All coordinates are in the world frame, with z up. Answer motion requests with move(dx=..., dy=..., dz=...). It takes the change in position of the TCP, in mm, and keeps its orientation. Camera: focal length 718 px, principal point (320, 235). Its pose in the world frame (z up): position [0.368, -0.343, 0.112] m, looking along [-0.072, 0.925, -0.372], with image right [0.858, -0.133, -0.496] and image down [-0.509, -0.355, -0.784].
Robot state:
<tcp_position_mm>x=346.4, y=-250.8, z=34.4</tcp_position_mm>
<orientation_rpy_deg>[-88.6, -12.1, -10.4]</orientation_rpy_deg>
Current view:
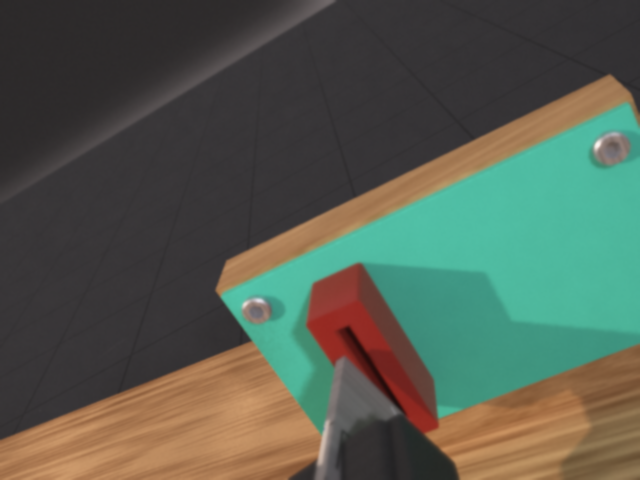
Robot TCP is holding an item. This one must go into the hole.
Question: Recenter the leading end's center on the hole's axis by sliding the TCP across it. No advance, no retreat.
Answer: move(dx=0.0, dy=0.0, dz=3.2)
